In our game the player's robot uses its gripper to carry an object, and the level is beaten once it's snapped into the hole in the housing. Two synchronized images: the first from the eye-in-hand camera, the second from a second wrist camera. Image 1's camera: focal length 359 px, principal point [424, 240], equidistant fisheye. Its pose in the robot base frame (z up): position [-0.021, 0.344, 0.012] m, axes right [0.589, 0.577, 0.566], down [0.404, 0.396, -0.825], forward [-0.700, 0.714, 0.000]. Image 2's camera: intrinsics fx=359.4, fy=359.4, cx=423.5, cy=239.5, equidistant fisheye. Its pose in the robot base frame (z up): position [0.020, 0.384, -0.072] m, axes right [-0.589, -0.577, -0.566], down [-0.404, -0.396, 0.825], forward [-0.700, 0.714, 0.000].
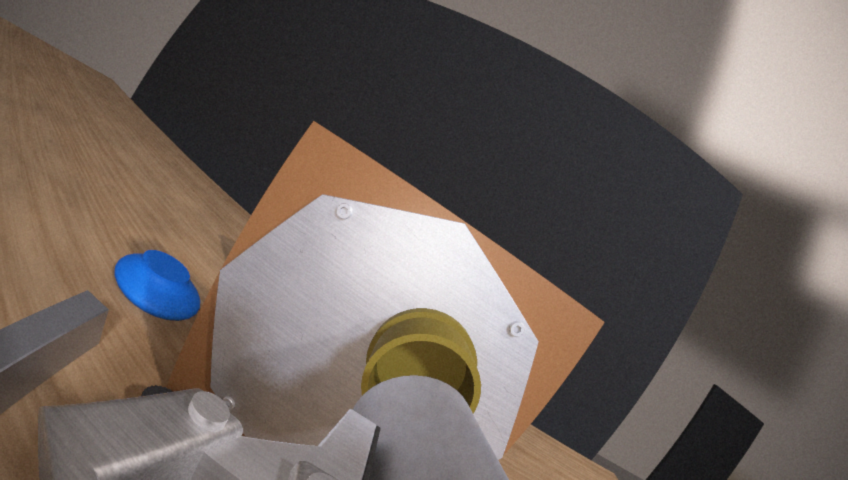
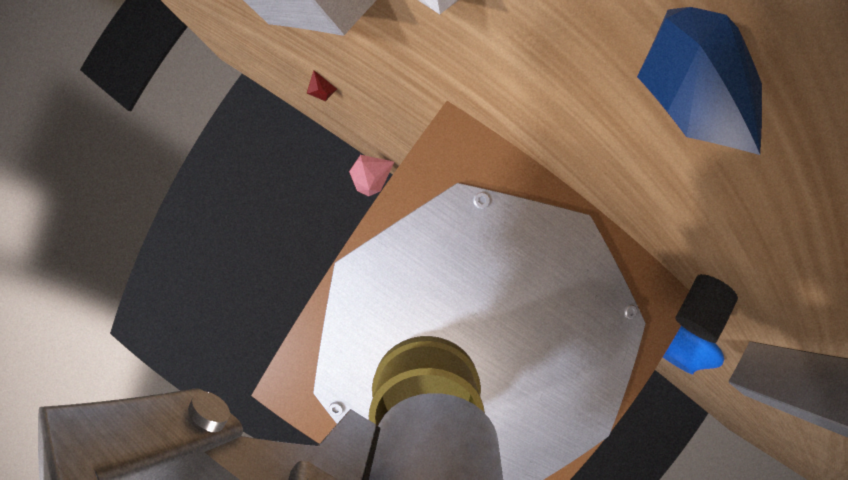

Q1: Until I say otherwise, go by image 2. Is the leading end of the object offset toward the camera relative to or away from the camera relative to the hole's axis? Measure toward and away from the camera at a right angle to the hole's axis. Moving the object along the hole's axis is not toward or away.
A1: Toward
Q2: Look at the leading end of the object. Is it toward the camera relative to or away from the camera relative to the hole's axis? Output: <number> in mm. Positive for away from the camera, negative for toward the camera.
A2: -2.8
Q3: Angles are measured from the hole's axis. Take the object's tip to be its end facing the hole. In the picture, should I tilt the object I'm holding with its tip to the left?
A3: Yes
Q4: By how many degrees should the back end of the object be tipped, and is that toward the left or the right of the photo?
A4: 6.8°, toward the right.
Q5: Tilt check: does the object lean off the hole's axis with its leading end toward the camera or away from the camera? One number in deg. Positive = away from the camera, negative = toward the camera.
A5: 1.2
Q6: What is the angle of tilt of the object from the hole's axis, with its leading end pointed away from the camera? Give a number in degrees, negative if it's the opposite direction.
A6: 1.2
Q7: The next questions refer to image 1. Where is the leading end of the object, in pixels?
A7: [411, 431]
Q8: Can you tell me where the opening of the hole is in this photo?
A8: [421, 390]
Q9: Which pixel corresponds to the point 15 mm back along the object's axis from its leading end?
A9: [417, 465]
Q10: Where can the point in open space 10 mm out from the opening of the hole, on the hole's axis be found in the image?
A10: [420, 405]
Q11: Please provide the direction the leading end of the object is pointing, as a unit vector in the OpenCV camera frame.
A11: [-0.12, -0.02, 0.99]
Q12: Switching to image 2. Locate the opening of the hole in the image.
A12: [426, 421]
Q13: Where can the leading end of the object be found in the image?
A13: [436, 447]
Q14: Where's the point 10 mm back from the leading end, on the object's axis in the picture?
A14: [432, 468]
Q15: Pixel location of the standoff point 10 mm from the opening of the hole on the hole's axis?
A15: [427, 437]
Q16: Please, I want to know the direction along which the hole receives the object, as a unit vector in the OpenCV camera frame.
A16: [0.00, 0.00, 1.00]
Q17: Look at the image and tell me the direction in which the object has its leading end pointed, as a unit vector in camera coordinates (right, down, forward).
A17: [0.12, 0.02, 0.99]
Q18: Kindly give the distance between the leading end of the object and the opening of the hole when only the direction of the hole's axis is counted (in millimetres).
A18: 19.8 mm
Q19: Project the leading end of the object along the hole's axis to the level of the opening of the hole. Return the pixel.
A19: [434, 413]
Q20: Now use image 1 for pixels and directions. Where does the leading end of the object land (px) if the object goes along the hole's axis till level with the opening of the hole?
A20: [413, 399]
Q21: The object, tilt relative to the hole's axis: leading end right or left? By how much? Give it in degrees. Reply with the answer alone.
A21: Left, 6.9°
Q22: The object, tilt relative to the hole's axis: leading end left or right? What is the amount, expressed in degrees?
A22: Left, 6.9°
